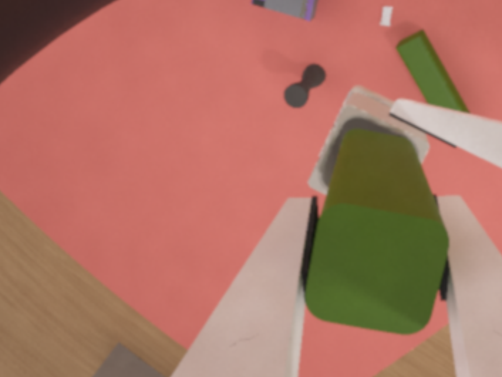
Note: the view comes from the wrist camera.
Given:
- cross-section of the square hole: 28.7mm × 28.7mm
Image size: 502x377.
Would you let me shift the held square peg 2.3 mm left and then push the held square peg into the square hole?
Not yet. Tilt the held square peg's tail end 2° left, pivoting on its tip. Roll it 14° clockwise, as seen from its tail end. Then make that move, and push it straight in.

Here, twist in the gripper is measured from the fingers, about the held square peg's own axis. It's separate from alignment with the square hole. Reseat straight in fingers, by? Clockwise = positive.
-12°

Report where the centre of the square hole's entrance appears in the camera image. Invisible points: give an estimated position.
[368, 165]

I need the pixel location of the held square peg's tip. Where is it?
[374, 168]

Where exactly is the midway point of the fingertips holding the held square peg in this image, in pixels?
[374, 209]

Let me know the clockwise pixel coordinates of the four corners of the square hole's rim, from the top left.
[348, 111], [422, 146], [386, 216], [314, 182]

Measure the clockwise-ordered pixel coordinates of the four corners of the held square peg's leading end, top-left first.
[345, 125], [417, 140], [402, 209], [331, 196]

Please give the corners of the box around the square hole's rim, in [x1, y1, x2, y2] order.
[314, 111, 422, 216]

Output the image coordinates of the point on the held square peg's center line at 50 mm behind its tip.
[375, 210]

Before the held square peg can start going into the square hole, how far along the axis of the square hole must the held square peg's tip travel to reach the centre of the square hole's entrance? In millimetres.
Hard to tell when looking along the axis: about 0 to 10 mm. A side view would help.

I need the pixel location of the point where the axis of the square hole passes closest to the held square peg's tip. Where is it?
[367, 167]

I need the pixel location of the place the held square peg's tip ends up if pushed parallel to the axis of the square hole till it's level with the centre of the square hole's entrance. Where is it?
[374, 166]

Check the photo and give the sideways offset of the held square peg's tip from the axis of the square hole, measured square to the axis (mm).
2.4 mm
